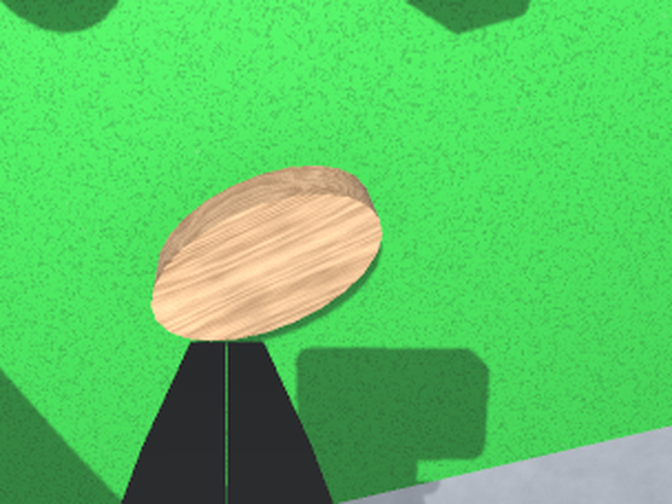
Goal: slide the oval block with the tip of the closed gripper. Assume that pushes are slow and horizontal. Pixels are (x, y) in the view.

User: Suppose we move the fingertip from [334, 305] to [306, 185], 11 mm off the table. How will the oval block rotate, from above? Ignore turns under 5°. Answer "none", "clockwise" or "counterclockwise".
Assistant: counterclockwise
